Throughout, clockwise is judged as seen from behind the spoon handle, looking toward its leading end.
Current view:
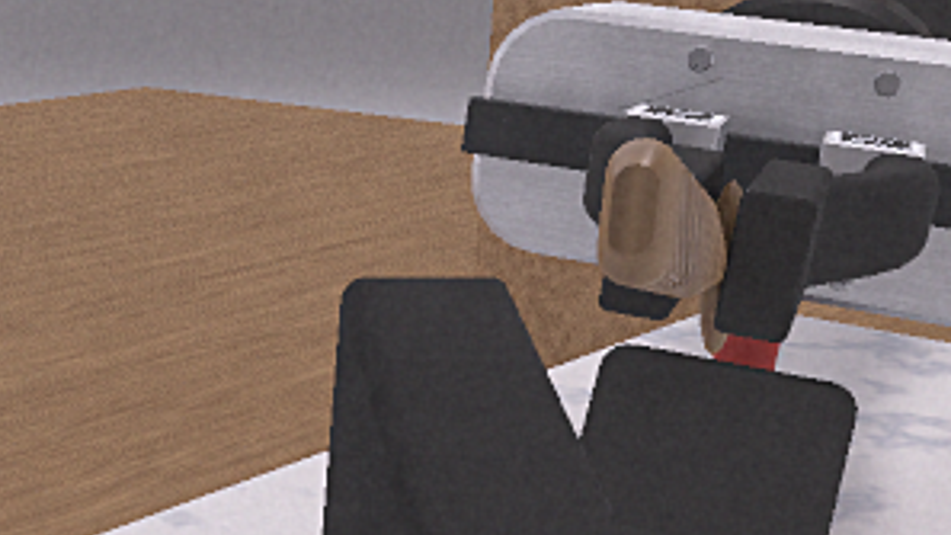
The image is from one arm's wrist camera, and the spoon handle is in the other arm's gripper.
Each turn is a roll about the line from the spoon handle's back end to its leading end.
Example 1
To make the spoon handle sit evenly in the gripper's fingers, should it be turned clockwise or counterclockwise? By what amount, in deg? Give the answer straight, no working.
Counterclockwise, 6°
